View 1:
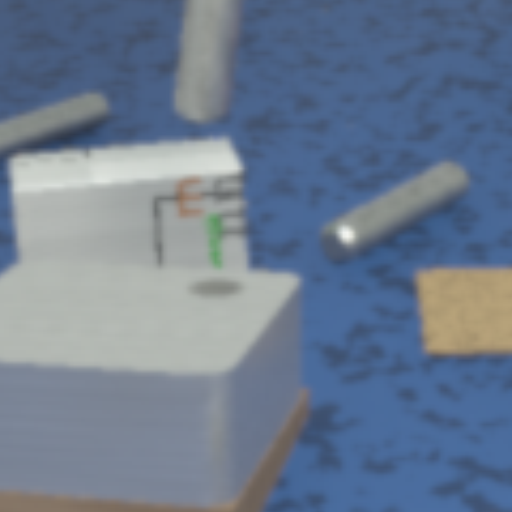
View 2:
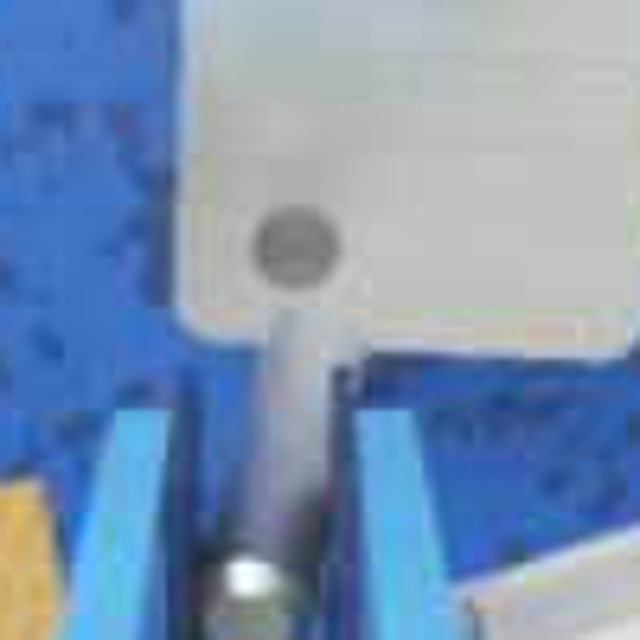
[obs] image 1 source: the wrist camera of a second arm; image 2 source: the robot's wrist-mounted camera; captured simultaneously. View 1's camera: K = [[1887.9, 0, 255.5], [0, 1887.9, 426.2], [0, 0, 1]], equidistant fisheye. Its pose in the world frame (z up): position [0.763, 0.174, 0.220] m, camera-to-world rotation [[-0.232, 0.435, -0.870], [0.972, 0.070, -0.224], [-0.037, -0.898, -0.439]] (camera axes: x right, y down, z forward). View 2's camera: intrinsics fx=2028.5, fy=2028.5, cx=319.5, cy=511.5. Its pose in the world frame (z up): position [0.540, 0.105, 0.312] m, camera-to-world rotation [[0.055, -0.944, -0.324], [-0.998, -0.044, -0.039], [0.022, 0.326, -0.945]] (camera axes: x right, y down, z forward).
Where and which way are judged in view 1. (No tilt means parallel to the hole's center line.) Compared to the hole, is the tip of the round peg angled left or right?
Left.
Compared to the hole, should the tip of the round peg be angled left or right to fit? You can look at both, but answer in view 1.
Right.
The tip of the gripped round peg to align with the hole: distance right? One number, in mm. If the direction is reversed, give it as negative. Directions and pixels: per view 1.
+1.7
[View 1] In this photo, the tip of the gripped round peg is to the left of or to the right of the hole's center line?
Left
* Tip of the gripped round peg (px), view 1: [201, 118]
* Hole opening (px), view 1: [216, 288]
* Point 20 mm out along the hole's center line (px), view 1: [213, 163]
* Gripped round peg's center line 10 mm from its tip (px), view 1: [208, 54]
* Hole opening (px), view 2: [296, 249]
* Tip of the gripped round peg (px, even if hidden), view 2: [317, 336]
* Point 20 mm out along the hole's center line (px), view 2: [298, 313]
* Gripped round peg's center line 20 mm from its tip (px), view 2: [292, 442]
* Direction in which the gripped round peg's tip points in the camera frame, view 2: [0.10, -0.50, 0.86]
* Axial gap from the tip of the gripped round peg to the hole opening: 27.0 mm
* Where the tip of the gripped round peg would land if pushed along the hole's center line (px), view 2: [313, 246]
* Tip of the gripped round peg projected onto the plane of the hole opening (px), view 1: [205, 288]
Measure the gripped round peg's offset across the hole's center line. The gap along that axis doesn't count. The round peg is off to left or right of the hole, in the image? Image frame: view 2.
Right
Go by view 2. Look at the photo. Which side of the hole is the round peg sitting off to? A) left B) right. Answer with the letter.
B
